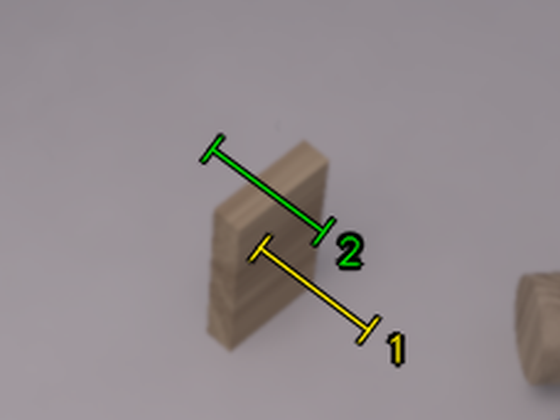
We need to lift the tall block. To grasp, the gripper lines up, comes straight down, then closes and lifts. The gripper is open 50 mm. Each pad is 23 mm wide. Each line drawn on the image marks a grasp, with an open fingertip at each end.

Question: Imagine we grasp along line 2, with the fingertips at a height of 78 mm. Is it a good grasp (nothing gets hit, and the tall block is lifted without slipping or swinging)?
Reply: No
